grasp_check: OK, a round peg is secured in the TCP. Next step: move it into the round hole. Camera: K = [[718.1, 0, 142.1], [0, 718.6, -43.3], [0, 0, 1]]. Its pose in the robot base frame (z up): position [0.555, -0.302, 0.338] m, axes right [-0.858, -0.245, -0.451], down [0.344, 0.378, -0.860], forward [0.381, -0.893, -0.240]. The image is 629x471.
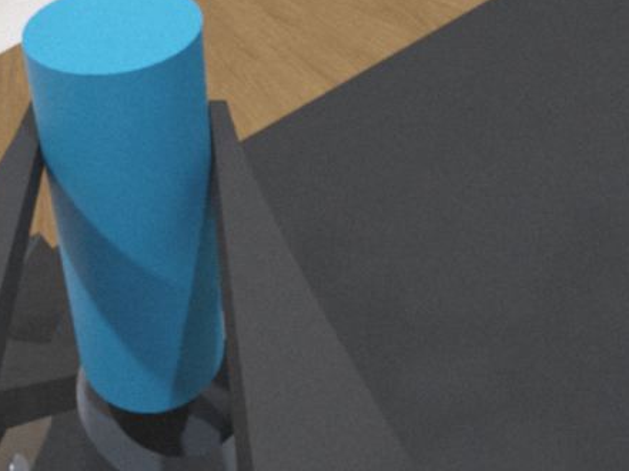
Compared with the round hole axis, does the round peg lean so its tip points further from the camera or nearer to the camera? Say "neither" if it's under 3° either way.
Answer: neither

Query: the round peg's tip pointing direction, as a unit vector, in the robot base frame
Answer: [0.39, -0.04, -0.92]

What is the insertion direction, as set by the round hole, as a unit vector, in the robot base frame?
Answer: [0.46, -0.01, -0.89]

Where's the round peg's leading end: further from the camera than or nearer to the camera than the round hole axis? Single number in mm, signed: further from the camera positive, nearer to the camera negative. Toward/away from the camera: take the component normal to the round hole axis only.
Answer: 1.4

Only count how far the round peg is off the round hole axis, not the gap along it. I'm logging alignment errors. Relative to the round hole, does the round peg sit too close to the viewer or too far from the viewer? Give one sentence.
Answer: It sits too far from the viewer.

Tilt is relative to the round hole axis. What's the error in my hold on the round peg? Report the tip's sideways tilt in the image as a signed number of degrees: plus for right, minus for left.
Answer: 5°

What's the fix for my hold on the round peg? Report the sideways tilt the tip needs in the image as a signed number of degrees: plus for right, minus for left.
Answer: -5°

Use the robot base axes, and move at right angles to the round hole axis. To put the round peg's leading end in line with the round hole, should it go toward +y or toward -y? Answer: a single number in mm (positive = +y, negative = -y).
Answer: 0.6

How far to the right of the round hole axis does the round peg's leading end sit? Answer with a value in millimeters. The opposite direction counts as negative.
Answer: -3.7

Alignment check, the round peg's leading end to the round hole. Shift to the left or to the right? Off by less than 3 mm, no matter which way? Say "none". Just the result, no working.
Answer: Right

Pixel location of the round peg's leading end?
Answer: [151, 341]

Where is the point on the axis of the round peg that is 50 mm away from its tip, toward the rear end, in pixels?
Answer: [112, 33]

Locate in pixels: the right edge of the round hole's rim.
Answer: [249, 385]

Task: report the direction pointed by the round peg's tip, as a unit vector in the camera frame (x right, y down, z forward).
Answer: [0.09, 0.91, 0.41]

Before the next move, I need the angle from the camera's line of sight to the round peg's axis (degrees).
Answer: 38°

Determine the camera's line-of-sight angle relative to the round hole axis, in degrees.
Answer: 36°

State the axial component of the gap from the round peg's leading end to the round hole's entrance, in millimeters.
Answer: 6.3 mm

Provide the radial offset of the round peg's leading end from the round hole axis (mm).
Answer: 3.9 mm
